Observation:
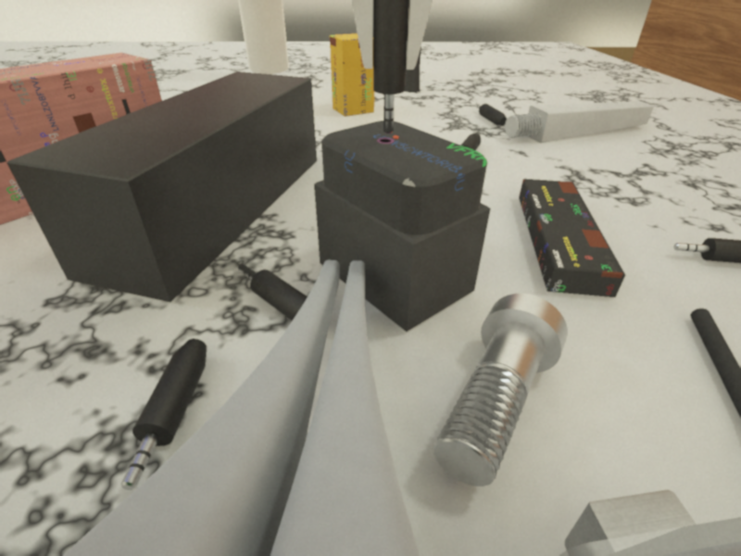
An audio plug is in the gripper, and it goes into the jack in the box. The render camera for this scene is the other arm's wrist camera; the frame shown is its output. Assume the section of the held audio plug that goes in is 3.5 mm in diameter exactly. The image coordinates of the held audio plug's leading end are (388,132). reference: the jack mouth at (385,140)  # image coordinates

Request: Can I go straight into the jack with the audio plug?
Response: Not yet. Tilt the audio plug's rear end 3° farther from the camera, pivoting on its tip. Shift the audio plug 1 mm left and 1 mm closer to the camera. Then slide it straight in.
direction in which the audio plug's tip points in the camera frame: [0.00, 0.77, 0.64]
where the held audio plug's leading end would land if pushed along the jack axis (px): (388,139)
